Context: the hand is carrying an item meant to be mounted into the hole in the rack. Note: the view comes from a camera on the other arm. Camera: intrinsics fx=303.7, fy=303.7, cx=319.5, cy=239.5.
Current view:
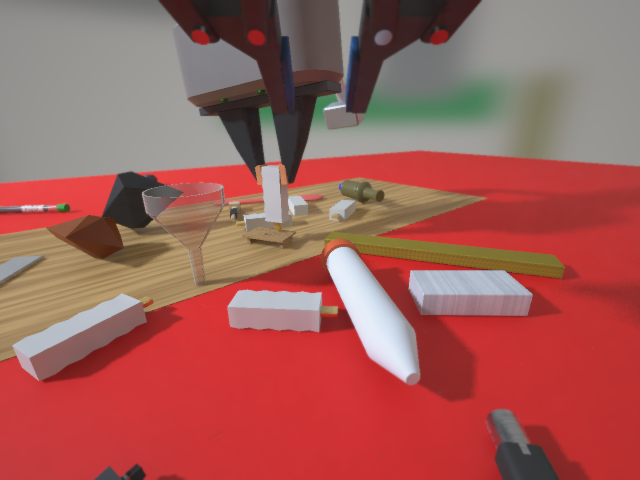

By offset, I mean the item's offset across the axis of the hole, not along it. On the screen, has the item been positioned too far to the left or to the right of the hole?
It has been positioned too far to the right.
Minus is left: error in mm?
8.7 mm
